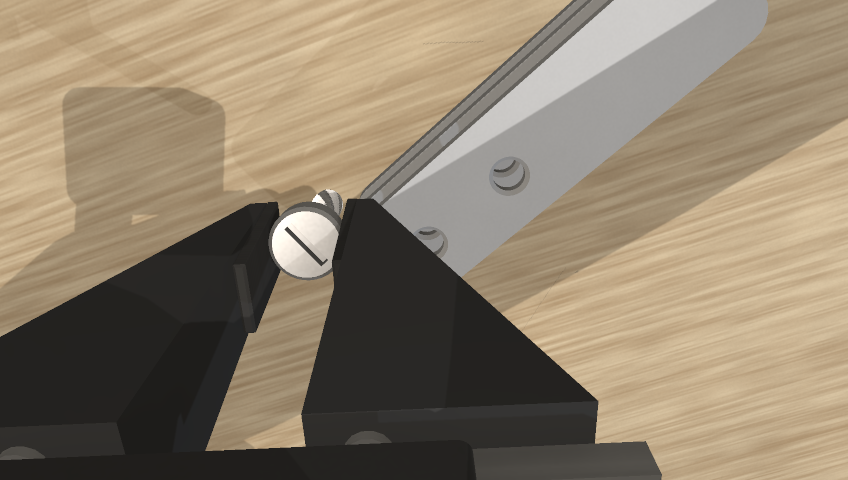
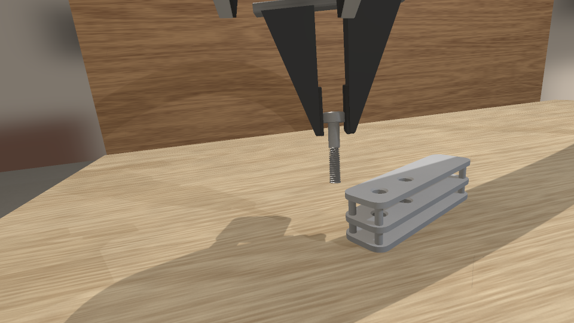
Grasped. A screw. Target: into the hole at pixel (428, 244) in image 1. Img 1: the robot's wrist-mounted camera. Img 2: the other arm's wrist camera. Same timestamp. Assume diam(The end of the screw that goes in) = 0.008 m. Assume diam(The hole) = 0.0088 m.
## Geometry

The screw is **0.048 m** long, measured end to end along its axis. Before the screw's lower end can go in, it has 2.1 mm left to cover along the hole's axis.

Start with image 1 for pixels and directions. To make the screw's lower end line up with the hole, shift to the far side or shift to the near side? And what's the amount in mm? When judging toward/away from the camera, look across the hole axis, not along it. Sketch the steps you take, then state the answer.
Image 1: tip at (328, 203), hole at (428, 244)
Image 2: tip at (335, 182), hole at (379, 190)
Let g be the gap along the axis, d the offset away from image 1's camera, and s the offset to the right in image 1
s ≈ -28.6 mm
In image 1 it looks -13.0 mm out along the axis: 0.41 g + 0.9 d + 0.17 s = -13.0
In image 2 it looks 4.7 mm out along the axis: 0.93 g - 0.36 d + 0.03 s = 4.7
Solving: g = 2.1 mm, d = -10.0 mm
Answer: 10.0 mm to the far side

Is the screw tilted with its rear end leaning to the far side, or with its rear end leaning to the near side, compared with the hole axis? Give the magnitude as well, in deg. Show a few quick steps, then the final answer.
If it were straight, the screw would be seen about 22° from end-on
It's seen about 11° from end-on
Its rear end leans 22 - 11 = 11° to the near side, so its tip points to the far side
Answer: 11° to the near side

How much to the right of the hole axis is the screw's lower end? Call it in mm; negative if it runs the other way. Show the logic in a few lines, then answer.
Tip at (328, 203), hole at (428, 244)
Gap along the axis ≈ 2.1 mm
Pushed straight in, it lands at (329, 200)
Its miss has a component of 103.0 px left
Scale that way ≈ 3.61 px/mm
Offset = 103.0 / 3.61 = 28.5 mm
Answer: -28.5

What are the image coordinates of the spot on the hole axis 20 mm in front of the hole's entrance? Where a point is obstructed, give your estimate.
(430, 276)

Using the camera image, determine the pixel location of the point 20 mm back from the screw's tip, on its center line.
(321, 217)

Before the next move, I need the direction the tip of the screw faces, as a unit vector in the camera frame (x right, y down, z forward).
[-0.05, -0.23, 0.97]

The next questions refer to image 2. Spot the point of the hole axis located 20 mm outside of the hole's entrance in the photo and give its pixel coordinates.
(379, 160)

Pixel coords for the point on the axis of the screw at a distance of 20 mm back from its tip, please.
(334, 153)

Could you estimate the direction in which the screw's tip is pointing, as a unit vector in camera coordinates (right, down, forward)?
[0.04, 1.00, 0.08]

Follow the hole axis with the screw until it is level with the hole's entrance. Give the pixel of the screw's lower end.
(335, 185)
